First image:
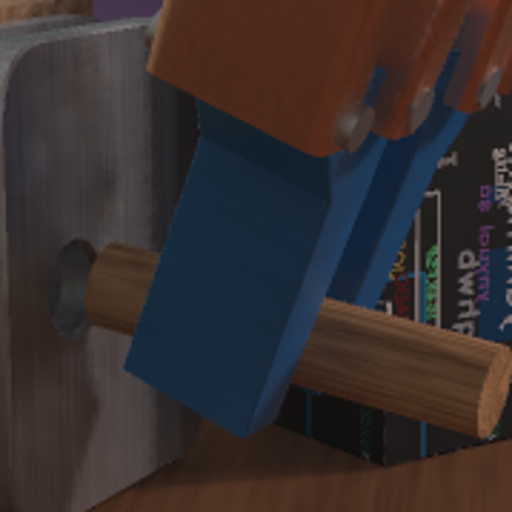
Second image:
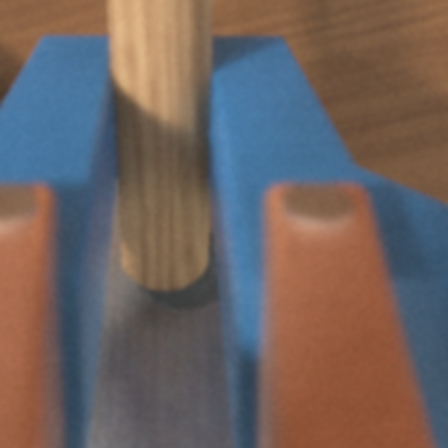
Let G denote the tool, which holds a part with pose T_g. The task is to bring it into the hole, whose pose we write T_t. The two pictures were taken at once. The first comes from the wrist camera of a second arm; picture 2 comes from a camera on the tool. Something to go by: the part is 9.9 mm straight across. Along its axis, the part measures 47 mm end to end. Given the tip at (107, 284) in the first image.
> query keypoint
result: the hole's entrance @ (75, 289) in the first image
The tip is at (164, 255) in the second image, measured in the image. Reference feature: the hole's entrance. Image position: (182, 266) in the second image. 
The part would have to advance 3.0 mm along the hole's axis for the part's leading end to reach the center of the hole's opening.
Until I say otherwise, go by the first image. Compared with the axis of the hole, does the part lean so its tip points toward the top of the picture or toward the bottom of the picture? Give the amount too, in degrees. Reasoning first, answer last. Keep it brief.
Tip at (107, 284)
30 mm back along its center line: (348, 351)
If it were straight, that would be at (350, 309)
The difference has a component of 42.4 px toward the bottom of the picture
At about 9.38 px/mm, that's 42.4 / 9.38 = 4.5 mm
Its back end leans asin(4.5 / 30) = 9° that way, so its tip points toward the top of the picture
Final answer: Up, 9°
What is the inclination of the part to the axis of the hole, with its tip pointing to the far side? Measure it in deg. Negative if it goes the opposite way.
-3
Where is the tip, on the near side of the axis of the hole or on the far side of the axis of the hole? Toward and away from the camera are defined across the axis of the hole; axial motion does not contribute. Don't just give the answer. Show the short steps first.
The first image: tip at (107, 284), hole at (75, 289)
The second image: tip at (164, 255), hole at (182, 266)
Let g be the gap along the axis, d the offset away from the first image's camera, and s the offset downward in the first image
s ≈ -1.0 mm
In the first image it looks 3.5 mm out along the axis: 0.86 g + 0.51 d = 3.5
In the second image it looks -2.1 mm across the axis (right is positive): -0.98 d + 0.22 s = -2.1
Solving: g = 2.9 mm, d = 1.9 mm
Final answer: Far side
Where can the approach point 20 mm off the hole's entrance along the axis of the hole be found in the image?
(232, 306)
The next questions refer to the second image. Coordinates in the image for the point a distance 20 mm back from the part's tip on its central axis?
(162, 119)
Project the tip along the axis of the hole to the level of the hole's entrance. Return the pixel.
(165, 269)
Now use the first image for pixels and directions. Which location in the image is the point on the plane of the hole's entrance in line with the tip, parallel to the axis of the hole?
(85, 282)
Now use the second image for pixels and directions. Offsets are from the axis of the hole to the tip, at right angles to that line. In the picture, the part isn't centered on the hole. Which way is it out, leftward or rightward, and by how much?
Leftward, 2.1 mm
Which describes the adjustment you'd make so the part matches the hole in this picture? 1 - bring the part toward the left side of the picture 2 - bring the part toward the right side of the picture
2
